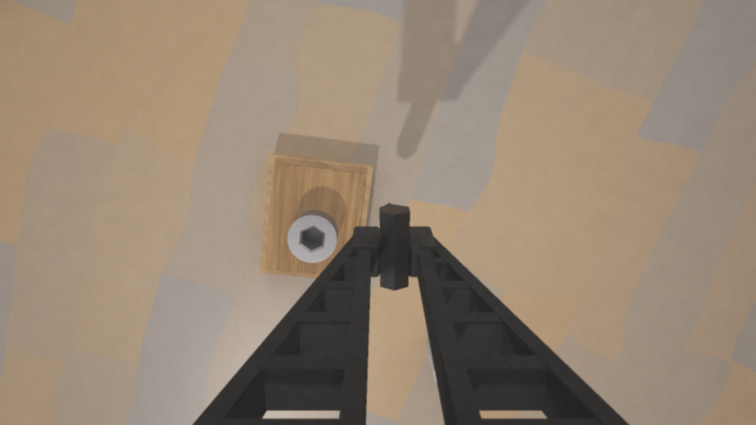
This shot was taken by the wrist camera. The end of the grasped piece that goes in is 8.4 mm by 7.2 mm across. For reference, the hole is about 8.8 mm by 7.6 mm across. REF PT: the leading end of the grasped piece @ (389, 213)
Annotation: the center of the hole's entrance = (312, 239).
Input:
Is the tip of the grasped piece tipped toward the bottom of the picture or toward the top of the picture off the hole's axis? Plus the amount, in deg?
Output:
up, 8°
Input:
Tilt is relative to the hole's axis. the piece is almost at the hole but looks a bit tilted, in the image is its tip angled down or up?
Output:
its tip is angled up.
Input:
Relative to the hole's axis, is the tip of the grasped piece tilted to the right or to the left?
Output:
right
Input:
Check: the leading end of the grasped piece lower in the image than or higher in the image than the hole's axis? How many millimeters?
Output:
higher, 9.7 mm
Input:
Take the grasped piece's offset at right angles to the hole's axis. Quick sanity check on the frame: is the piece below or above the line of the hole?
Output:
Above
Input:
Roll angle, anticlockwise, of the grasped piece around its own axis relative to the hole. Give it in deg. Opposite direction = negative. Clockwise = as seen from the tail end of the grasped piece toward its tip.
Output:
7
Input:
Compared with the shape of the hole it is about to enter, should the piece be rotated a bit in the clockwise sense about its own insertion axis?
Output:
Yes
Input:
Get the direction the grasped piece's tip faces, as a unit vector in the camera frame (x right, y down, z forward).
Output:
[0.00, -0.31, 0.95]
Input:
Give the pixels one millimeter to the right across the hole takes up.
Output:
2.8
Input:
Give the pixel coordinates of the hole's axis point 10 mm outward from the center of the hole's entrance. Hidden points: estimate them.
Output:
(309, 246)
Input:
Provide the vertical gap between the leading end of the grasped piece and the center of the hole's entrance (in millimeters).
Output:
2.5 mm
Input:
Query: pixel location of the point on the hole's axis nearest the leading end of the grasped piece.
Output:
(311, 240)
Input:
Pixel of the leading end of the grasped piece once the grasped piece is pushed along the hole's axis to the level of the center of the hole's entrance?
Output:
(389, 212)
